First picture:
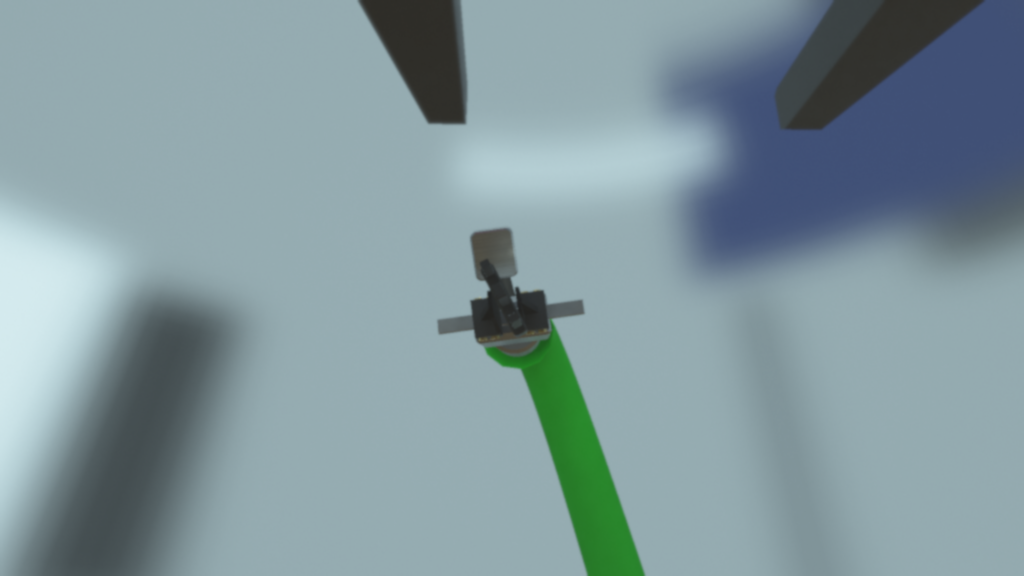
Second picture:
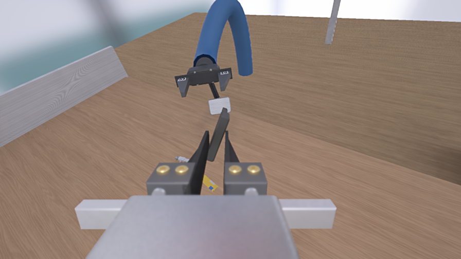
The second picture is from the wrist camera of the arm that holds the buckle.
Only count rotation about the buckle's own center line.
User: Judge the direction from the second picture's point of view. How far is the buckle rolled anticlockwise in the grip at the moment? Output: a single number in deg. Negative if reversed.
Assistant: -20
